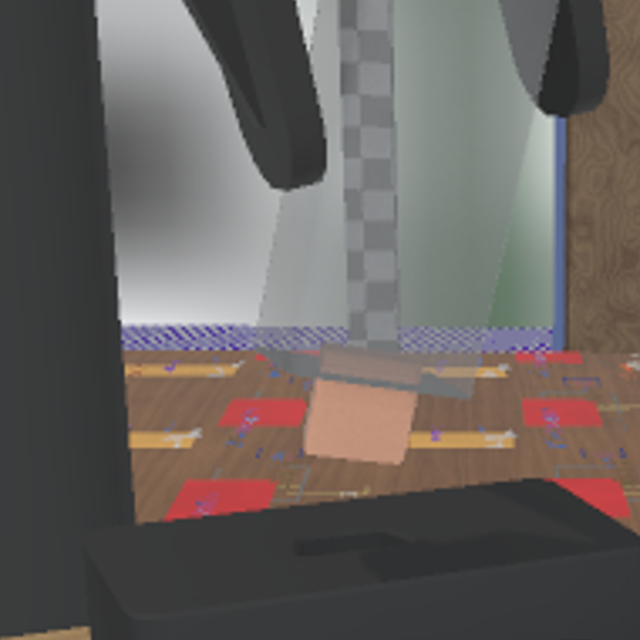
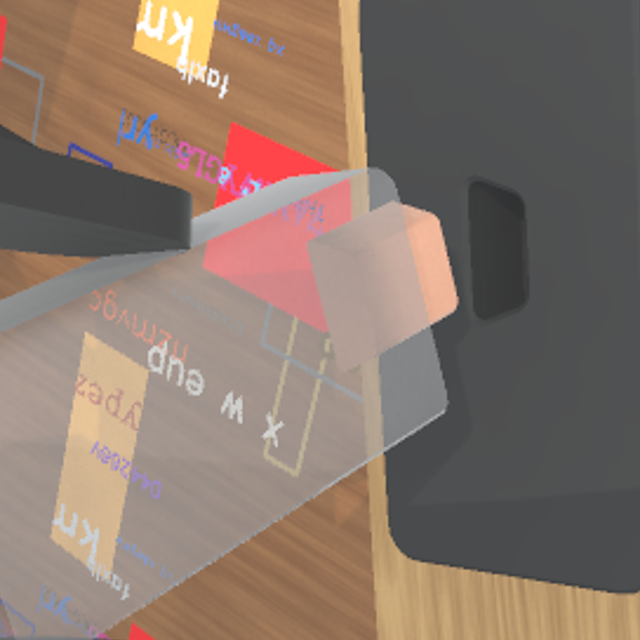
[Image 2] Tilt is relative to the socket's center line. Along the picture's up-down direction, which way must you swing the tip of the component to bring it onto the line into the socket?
Downward

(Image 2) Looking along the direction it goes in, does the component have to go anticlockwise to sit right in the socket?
No

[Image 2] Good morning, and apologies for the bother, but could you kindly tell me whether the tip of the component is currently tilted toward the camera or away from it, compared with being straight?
Toward

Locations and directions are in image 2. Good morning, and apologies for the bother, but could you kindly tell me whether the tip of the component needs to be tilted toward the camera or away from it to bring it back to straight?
Away
